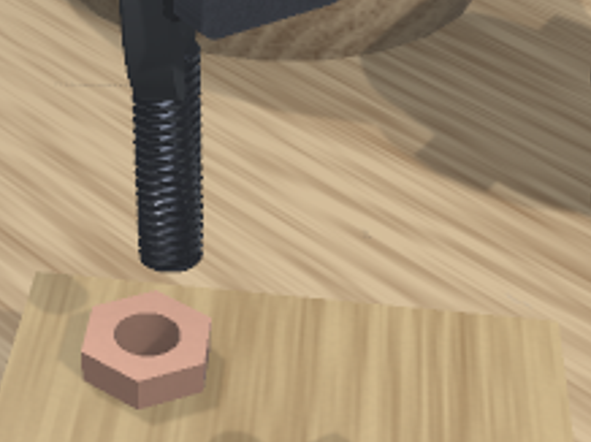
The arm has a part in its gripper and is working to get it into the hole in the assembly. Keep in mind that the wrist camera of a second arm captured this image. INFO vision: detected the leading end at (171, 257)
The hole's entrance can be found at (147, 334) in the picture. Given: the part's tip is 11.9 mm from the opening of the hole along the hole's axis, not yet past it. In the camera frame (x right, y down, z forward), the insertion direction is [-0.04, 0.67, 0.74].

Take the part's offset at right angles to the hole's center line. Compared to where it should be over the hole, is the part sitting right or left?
right

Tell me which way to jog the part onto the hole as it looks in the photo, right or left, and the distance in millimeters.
Left, 2 millimeters

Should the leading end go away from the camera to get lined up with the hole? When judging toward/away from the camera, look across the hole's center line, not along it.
yes

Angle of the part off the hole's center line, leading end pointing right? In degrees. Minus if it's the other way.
2.5

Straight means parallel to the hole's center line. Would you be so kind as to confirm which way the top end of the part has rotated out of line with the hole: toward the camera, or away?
Away

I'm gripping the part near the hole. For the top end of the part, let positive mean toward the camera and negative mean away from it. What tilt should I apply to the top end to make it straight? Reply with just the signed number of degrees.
7.4

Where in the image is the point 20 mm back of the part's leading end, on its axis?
(164, 38)

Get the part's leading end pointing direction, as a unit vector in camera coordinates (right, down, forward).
[0.01, 0.76, 0.65]

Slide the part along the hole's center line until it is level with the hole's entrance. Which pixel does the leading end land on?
(168, 356)
